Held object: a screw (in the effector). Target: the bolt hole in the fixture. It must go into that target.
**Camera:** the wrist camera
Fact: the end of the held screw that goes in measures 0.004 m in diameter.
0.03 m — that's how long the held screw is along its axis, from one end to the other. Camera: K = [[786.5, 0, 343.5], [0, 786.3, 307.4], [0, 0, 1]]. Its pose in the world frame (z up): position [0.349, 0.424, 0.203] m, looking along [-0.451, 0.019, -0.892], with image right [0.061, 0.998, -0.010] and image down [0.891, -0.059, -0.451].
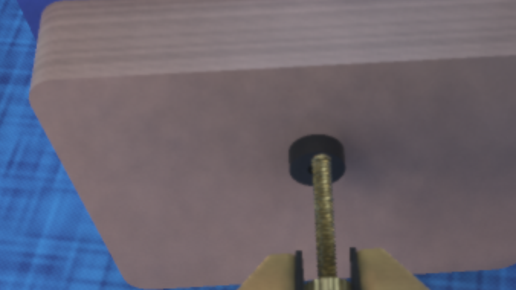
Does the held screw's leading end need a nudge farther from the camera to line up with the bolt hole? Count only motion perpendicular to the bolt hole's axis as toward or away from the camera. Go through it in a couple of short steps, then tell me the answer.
Leading end at [321, 159], bolt hole at [317, 169]
Gap along the axis ≈ 5.7 mm
Pushed straight in, it lands at [320, 137]
Its miss has a component of 32.4 px closer to the camera
Scale that way ≈ 2.92 px/mm
Offset = 32.4 / 2.92 = 11.1 mm
So: Yes
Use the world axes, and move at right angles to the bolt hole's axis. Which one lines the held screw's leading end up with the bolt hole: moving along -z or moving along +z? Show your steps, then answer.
Move right ≈ -1.0 mm, along [0.00, 1.00, 0.00]
Move farther from the camera ≈ 11.1 mm, along [0.00, 0.00, -1.00]
z: -1.0 × 0.0 + 11.1 × -1.0 = -11.1 mm
So: -z
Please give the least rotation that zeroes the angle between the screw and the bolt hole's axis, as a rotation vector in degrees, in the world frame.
[0, -9, 0]
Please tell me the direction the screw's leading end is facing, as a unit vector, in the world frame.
[-0.99, 0.01, 0.16]
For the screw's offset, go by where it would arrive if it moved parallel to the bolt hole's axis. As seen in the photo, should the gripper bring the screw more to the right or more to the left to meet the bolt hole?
It should bring it more to the left.
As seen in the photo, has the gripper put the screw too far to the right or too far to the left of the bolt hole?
It has put it too far to the right.
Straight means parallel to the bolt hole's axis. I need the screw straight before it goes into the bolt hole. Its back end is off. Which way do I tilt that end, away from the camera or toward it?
Toward the camera.
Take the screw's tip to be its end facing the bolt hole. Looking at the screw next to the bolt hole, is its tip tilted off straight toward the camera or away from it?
Its tip is tilted off toward the camera.
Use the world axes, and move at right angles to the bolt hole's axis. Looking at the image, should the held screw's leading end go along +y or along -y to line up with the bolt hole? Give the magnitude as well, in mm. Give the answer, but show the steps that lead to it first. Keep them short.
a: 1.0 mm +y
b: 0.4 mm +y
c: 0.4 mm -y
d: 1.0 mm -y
Move right ≈ -1.0 mm, along [0.00, 1.00, 0.00]
Move farther from the camera ≈ 11.1 mm, along [0.00, 0.00, -1.00]
y: -1.0 × 1.0 + 11.1 × 0.0 = -1.0 mm
So: d
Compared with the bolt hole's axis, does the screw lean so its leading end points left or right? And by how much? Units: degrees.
0°
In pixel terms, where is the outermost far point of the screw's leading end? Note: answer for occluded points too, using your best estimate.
[321, 163]
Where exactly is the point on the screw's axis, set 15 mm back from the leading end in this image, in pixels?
[324, 226]
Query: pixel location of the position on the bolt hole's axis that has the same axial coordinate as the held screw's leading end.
[318, 190]
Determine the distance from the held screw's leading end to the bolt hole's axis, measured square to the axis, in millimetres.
11.1
